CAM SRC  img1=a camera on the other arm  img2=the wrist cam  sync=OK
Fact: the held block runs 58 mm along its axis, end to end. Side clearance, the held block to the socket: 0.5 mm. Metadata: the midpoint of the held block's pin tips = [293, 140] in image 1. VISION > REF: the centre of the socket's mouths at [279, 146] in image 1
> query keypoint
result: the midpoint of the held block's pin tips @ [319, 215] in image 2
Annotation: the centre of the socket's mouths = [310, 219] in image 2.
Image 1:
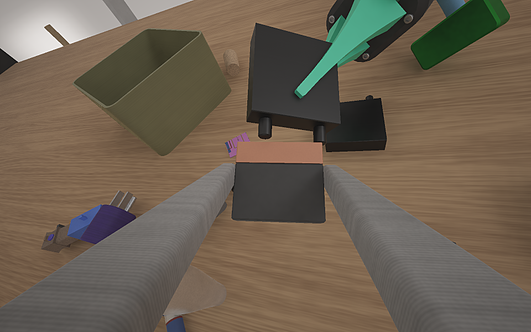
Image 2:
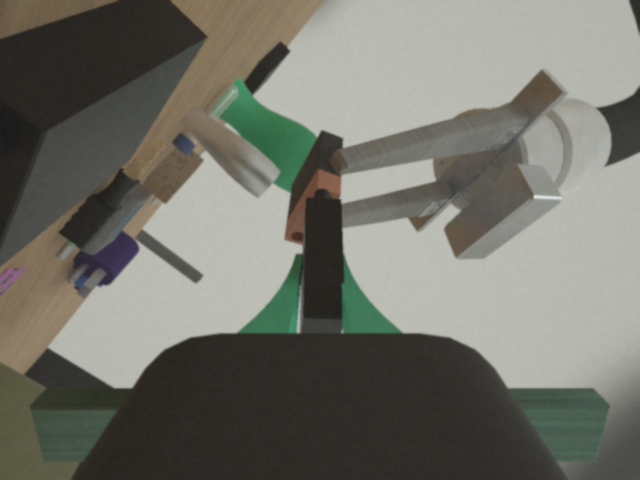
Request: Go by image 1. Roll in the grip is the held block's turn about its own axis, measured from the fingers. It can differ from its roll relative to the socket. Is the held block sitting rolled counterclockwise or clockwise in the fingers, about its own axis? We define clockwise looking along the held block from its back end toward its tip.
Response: clockwise
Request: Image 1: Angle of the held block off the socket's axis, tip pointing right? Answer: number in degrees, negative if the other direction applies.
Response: 0
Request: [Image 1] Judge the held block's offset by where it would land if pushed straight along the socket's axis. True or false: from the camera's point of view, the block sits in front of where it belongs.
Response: True
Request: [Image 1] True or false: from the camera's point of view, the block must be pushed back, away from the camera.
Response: True
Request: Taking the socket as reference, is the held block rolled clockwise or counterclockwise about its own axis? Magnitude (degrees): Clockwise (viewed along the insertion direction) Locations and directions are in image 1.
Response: 19° counterclockwise
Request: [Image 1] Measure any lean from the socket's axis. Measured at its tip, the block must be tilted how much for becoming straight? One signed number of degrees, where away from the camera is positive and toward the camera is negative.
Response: -4°
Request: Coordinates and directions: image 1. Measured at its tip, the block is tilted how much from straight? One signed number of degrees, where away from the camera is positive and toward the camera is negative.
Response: +4°
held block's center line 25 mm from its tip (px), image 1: [293, 95]
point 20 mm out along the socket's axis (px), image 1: [279, 111]
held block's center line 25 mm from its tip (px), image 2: [319, 265]
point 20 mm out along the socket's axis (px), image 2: [306, 256]
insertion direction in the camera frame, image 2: [0.06, -0.80, 0.59]
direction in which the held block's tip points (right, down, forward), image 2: [0.00, -0.82, 0.57]
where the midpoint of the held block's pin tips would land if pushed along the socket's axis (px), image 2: [319, 211]
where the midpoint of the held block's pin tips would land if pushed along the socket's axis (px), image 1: [293, 145]
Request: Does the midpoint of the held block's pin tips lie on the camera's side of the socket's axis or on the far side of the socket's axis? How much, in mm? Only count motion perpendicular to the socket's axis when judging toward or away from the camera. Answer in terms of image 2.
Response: 6.1 mm to the camera's side
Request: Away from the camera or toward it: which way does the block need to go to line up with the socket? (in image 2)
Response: away
